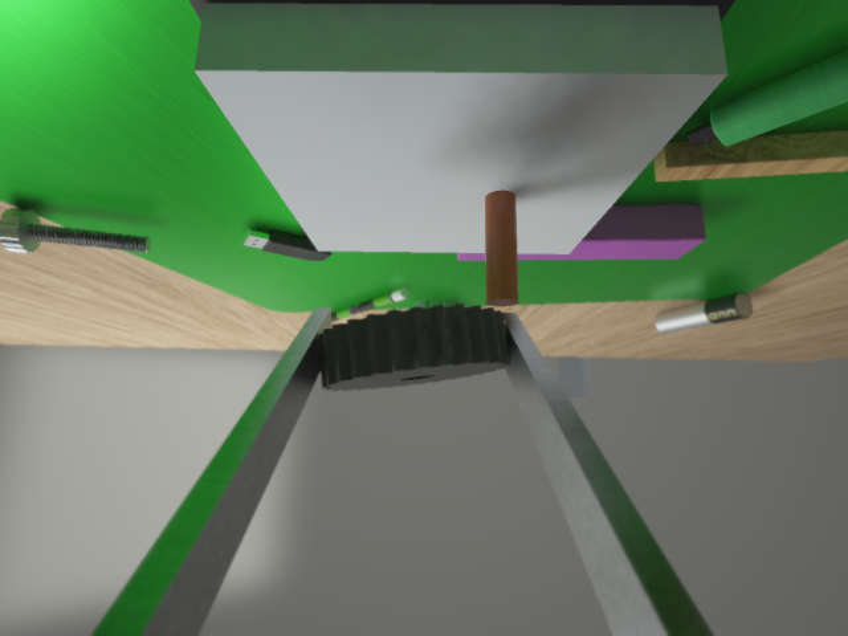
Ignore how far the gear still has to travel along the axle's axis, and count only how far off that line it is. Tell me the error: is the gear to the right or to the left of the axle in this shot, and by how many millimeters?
To the left, 22.8 millimeters
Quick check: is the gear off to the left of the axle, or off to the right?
It's off to the left.
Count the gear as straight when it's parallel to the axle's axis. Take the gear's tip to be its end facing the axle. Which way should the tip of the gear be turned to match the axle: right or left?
Right
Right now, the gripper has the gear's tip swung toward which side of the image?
Left
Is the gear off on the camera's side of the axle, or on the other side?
the camera's side
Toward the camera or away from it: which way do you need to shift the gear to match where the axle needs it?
Away
